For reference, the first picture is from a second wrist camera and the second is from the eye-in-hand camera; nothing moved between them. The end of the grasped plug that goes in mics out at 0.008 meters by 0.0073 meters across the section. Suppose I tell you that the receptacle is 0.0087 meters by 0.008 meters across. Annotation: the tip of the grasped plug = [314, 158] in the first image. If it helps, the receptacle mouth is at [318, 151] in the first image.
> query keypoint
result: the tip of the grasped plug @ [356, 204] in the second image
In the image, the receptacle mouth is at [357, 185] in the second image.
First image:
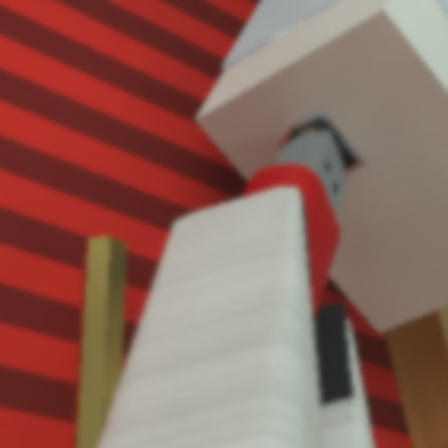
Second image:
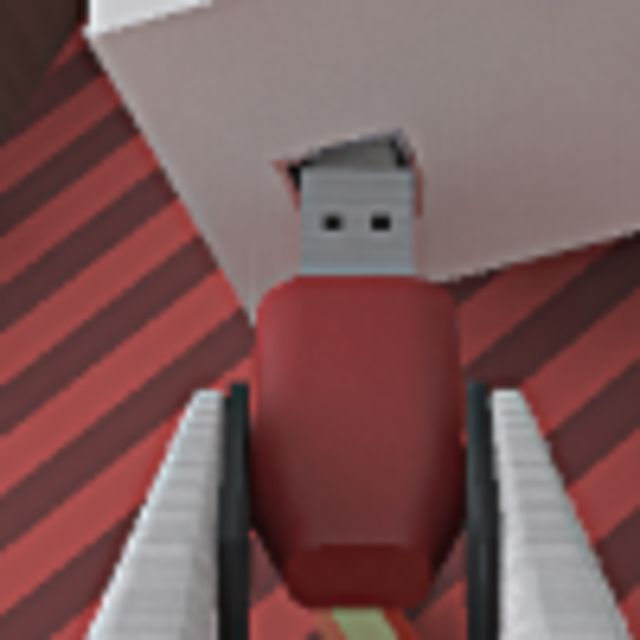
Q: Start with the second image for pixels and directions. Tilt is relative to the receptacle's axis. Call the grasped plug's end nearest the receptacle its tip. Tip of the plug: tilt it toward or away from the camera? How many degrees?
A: Toward, 3.6°
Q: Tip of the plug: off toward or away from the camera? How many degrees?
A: Away, 3.6°
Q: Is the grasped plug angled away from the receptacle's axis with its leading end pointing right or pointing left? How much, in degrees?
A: 1.1 degrees right
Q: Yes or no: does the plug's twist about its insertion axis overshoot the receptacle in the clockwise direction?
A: Yes
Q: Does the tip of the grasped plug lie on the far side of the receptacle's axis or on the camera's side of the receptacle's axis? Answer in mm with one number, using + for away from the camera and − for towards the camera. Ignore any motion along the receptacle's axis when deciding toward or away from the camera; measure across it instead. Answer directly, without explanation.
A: 0.0
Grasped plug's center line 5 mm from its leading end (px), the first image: [306, 178]
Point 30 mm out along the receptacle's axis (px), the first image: [255, 290]
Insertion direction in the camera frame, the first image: [0.31, -0.55, 0.78]
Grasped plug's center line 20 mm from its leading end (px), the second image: [357, 408]
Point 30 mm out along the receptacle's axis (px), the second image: [368, 518]
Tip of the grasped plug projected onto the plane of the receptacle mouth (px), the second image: [356, 185]
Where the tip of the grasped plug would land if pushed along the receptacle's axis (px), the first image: [317, 150]
